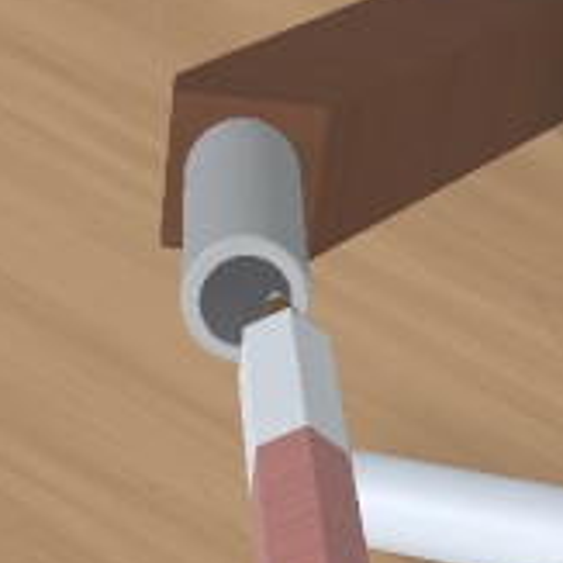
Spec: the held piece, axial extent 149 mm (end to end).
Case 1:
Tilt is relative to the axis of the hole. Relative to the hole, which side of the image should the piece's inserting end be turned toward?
Right
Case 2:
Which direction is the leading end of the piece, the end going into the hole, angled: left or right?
left
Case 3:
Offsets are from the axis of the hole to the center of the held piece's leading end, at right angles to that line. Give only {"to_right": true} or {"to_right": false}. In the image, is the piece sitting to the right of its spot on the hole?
{"to_right": true}
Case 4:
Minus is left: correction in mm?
-3.4 mm
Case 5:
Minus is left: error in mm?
3.4 mm
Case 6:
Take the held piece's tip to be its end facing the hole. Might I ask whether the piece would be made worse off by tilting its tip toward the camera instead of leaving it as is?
No
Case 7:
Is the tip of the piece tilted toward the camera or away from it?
away
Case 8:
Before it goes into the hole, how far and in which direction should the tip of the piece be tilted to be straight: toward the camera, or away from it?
2° toward the camera
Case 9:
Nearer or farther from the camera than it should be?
nearer
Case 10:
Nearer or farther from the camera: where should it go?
farther
